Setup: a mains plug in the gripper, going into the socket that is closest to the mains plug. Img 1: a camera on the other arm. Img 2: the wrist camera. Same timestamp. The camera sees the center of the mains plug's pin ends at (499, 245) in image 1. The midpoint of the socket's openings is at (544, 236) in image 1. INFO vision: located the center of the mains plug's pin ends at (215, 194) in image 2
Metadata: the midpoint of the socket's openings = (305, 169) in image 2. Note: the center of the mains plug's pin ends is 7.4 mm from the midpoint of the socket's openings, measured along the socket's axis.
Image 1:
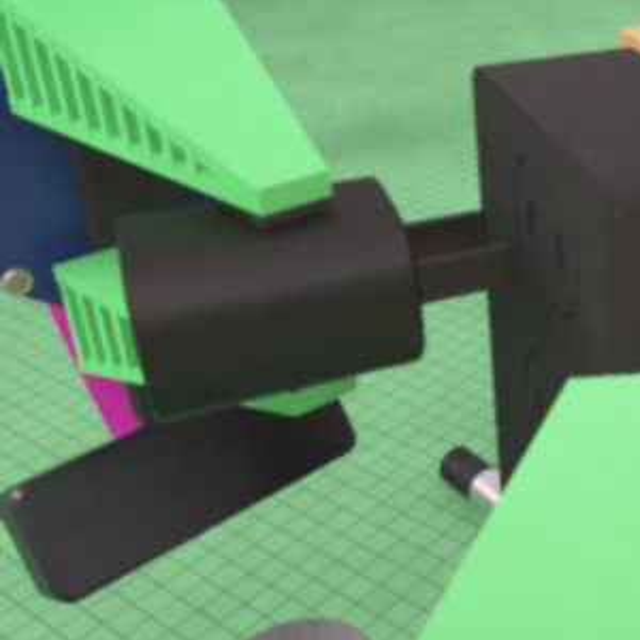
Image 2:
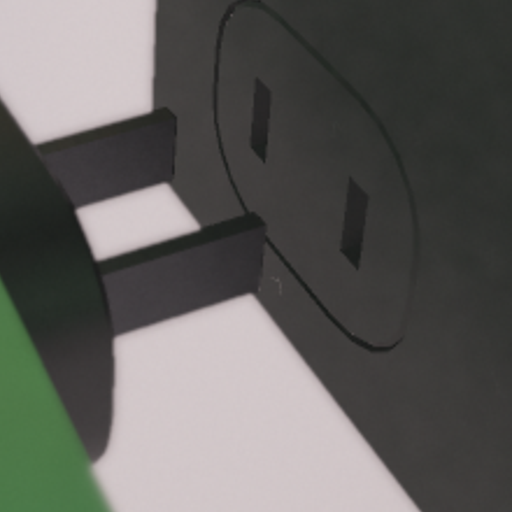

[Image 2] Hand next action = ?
It's lined up and straight, so guide it straight in.
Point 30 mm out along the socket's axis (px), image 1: (344, 274)
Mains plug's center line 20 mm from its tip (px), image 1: (363, 272)
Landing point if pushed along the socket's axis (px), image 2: (302, 168)
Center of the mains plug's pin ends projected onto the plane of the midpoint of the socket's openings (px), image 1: (545, 236)
